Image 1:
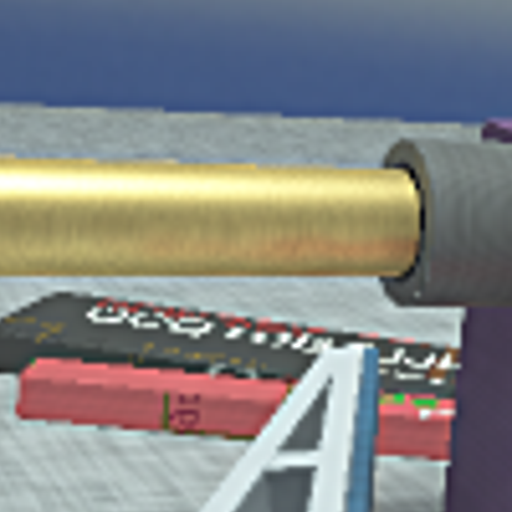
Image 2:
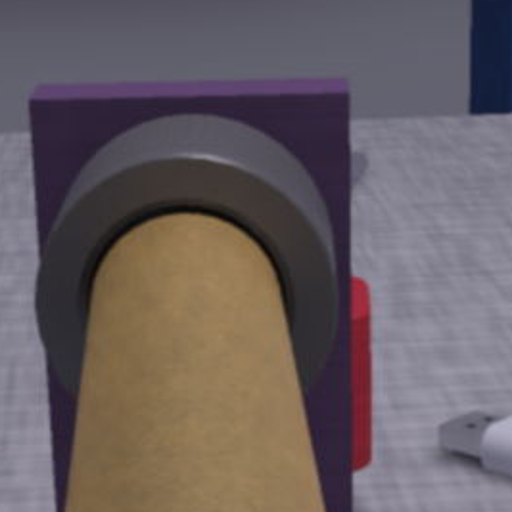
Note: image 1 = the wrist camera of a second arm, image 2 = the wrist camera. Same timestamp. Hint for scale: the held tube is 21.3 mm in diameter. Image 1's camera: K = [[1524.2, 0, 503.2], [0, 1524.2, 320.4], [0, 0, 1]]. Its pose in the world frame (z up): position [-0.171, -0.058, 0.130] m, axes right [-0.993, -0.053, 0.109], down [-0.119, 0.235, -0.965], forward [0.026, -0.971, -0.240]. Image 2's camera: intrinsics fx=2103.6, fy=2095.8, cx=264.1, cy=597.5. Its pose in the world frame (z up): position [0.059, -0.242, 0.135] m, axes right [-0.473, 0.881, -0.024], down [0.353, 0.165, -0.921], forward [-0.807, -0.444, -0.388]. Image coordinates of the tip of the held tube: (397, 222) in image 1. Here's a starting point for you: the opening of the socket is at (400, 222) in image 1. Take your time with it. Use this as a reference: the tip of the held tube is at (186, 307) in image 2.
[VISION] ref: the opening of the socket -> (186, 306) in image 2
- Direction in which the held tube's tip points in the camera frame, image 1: [0.88, -0.02, 0.47]
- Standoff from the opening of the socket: 0.7 mm
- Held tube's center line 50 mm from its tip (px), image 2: (191, 450)
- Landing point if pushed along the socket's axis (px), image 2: (186, 306)

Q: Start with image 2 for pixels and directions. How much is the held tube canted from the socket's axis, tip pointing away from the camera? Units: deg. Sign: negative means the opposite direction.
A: 1
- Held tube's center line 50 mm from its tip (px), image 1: (152, 219)
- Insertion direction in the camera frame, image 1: [0.90, 0.00, 0.43]
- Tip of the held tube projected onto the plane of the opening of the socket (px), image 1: (400, 222)
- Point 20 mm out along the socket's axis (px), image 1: (306, 220)

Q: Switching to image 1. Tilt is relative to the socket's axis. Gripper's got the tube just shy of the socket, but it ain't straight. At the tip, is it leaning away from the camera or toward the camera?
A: Away
